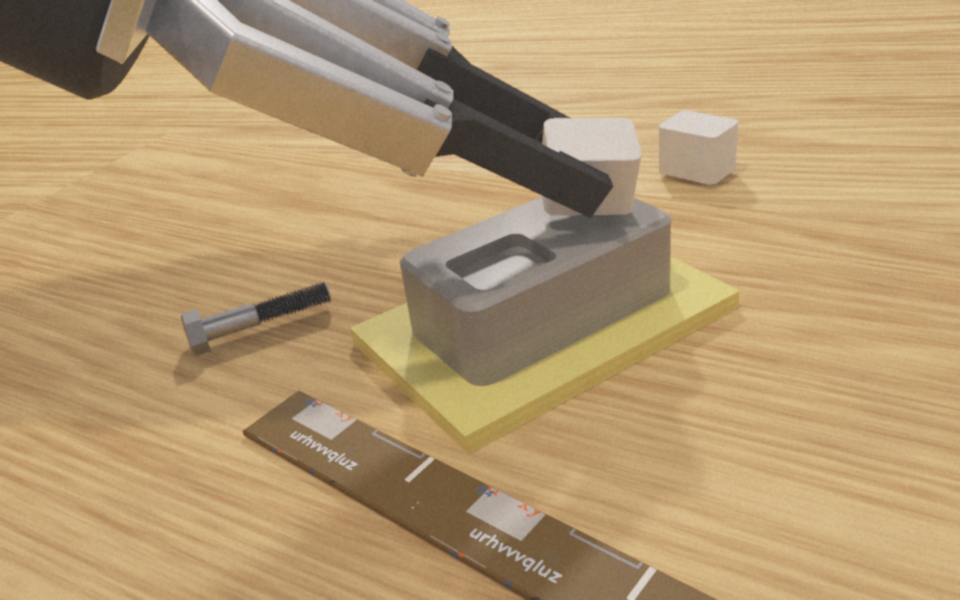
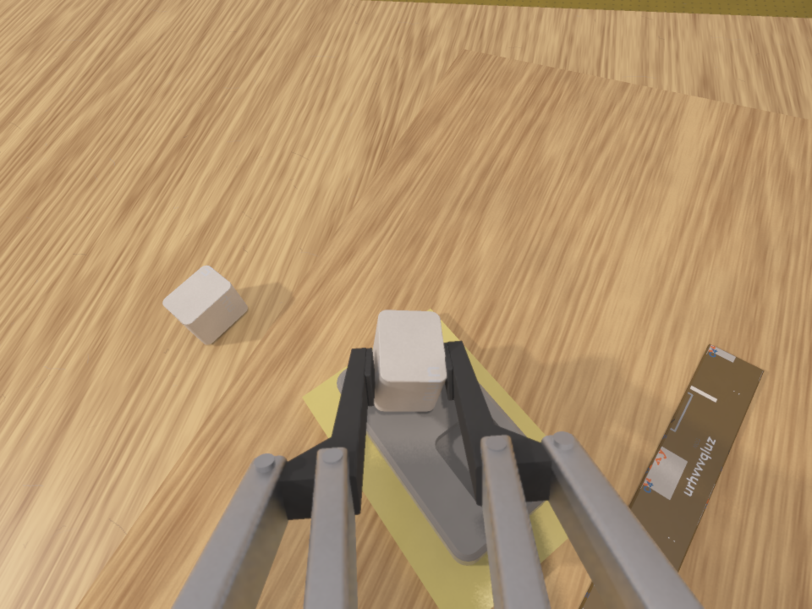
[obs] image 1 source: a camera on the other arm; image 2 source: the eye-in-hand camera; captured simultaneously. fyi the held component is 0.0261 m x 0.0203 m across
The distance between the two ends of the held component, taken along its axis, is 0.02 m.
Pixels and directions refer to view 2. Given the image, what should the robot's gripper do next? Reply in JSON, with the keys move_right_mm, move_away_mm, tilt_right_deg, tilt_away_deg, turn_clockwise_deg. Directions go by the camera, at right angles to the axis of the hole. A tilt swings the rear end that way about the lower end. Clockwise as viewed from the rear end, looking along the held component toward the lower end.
{"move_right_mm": 23.5, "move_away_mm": -27.2, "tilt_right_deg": -14, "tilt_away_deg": -7, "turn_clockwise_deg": -33}

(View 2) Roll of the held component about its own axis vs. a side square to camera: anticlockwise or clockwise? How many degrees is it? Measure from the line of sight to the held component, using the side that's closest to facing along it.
17° anticlockwise

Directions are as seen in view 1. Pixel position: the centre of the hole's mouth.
(500, 259)

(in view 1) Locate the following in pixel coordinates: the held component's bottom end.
(585, 193)

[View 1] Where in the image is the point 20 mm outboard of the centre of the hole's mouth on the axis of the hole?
(493, 196)

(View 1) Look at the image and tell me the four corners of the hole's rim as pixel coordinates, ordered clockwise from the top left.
(440, 263), (517, 230), (561, 256), (482, 292)

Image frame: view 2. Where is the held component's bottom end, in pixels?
(403, 376)

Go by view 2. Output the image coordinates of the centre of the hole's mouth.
(482, 455)

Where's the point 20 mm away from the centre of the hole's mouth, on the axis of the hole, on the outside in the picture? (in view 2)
(485, 438)

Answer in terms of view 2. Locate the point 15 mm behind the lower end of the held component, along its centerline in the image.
(409, 352)

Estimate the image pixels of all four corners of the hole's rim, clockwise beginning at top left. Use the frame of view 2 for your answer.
(430, 442), (480, 403), (536, 469), (484, 513)

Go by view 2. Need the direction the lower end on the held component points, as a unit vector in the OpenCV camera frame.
[-0.15, 0.61, 0.78]

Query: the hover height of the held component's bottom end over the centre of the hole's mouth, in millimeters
6.3

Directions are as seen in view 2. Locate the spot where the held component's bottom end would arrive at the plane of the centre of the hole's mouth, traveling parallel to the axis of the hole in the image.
(404, 382)

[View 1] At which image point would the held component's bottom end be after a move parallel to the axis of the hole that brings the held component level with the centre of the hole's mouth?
(585, 212)

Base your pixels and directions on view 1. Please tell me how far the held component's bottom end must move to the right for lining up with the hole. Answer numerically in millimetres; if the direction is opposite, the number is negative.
-26.0
